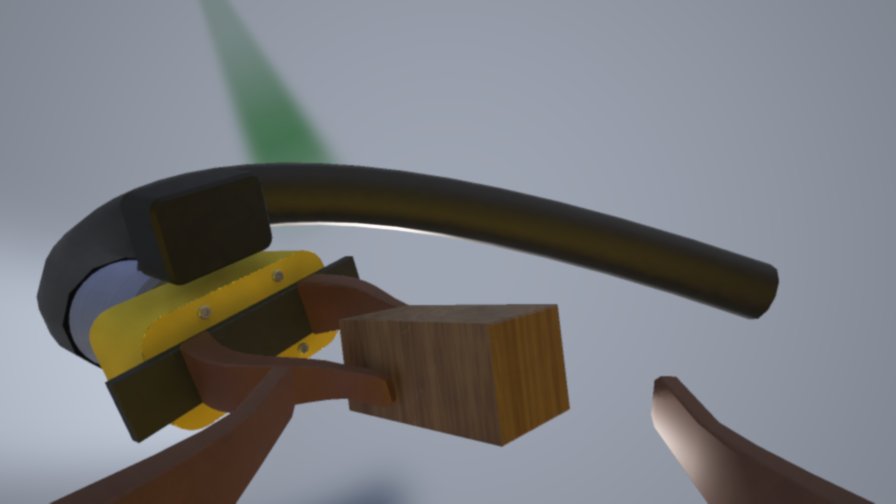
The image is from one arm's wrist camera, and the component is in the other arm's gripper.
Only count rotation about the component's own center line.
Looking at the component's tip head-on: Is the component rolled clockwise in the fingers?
yes
